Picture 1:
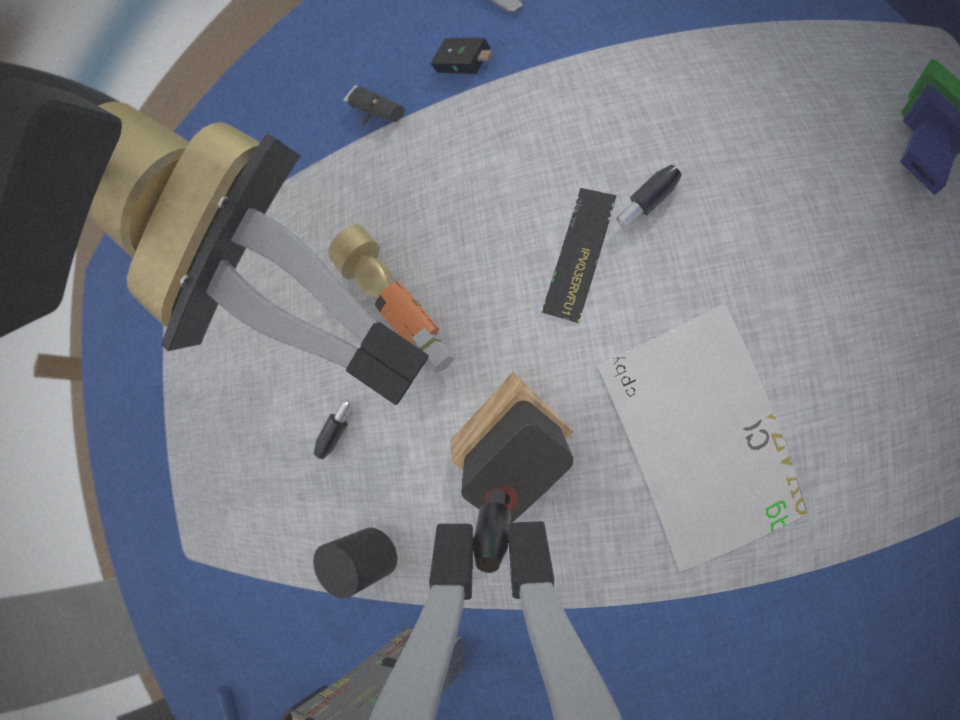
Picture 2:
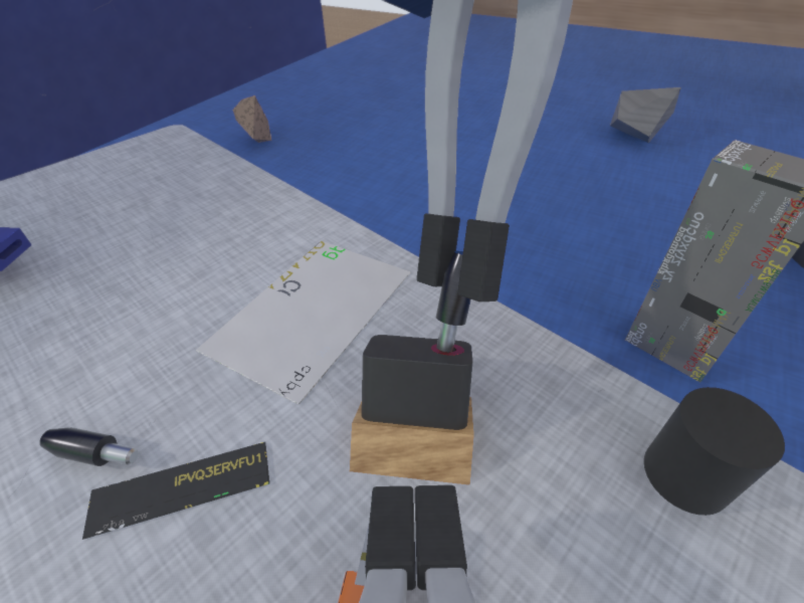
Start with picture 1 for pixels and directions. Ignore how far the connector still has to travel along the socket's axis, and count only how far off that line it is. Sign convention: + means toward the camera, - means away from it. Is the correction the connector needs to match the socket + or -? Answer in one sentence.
The correction is -.
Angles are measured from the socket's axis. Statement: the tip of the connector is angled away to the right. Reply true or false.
true
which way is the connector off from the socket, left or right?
left
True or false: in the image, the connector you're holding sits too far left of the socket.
True
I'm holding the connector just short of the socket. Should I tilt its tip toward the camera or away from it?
Away from the camera.
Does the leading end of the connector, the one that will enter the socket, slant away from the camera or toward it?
toward
